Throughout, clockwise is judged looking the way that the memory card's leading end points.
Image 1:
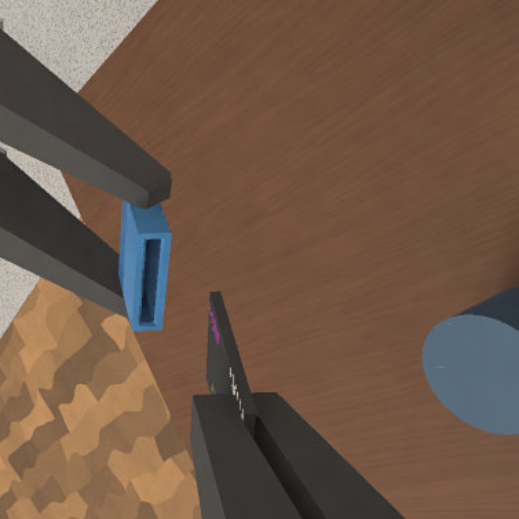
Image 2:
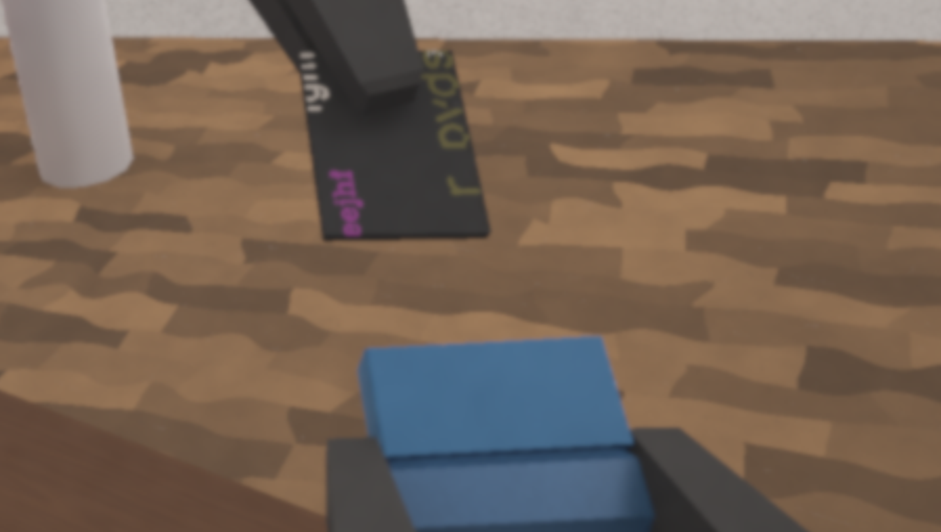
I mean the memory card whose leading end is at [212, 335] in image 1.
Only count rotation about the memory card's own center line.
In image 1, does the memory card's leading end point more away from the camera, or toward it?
away
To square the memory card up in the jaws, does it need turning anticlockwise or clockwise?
clockwise
